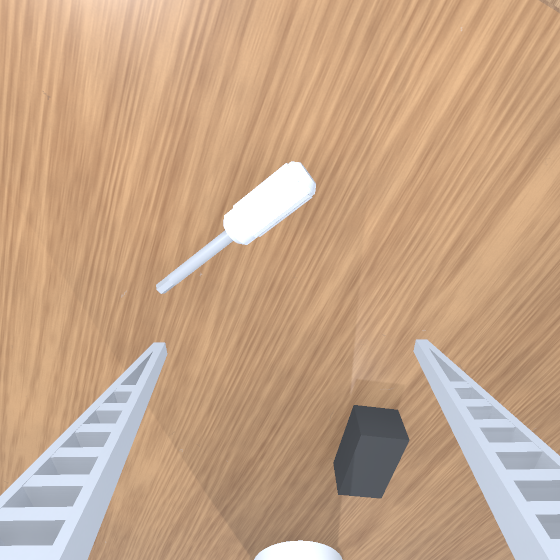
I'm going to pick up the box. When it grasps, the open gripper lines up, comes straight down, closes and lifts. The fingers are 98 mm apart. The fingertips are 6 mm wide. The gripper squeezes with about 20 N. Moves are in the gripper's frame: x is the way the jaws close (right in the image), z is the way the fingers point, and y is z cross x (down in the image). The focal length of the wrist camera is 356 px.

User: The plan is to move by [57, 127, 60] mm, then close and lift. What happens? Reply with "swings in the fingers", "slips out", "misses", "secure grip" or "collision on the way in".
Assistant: secure grip
